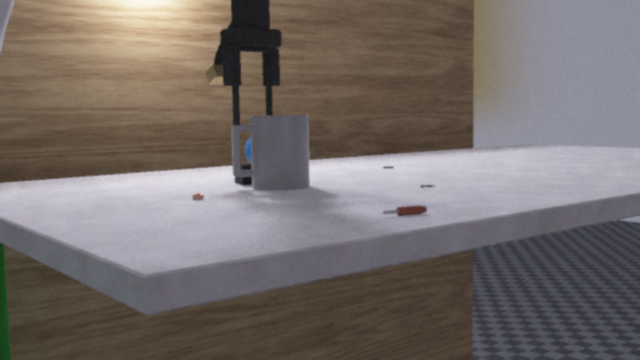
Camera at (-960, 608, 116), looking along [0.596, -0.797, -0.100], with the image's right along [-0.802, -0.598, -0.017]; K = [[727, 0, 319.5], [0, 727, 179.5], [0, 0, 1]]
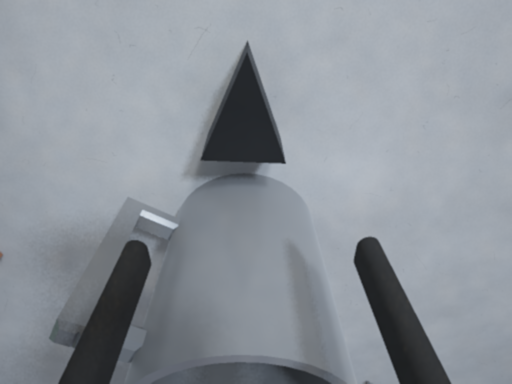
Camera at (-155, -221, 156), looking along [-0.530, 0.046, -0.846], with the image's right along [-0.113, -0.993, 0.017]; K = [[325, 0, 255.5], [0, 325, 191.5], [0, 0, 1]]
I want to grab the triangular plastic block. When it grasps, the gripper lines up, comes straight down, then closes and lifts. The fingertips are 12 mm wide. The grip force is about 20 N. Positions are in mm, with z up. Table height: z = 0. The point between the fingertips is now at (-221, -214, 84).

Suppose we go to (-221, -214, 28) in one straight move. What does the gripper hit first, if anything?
Nothing
